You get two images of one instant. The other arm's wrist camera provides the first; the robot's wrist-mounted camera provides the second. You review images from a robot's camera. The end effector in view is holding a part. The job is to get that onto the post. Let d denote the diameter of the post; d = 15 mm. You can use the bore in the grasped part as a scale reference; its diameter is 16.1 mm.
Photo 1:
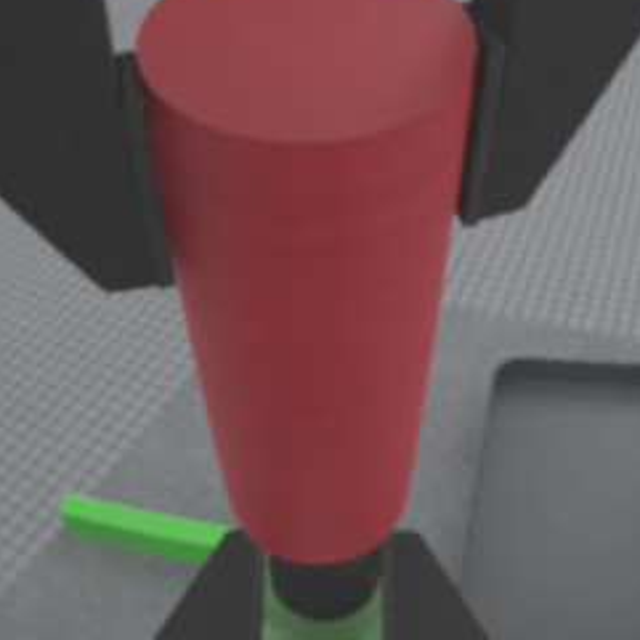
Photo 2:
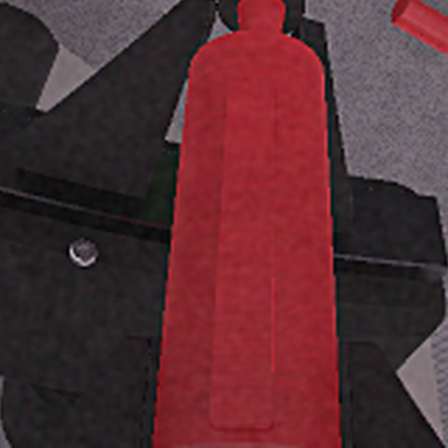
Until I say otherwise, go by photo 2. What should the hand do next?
It's lined up and straight, so push it straight on.
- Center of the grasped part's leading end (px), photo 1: [317, 483]
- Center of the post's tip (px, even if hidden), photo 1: [322, 494]
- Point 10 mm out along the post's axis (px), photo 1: [321, 454]
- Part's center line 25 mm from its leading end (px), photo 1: [313, 357]
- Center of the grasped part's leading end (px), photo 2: [256, 75]
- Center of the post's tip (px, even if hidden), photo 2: [259, 61]
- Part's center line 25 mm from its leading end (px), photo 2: [252, 221]
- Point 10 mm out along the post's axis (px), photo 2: [258, 114]
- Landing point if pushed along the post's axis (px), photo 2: [256, 60]
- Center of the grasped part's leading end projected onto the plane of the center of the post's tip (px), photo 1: [318, 493]
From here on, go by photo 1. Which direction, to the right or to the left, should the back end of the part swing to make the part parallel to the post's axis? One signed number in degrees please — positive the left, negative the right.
0
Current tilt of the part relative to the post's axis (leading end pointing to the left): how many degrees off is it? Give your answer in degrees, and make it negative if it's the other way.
0
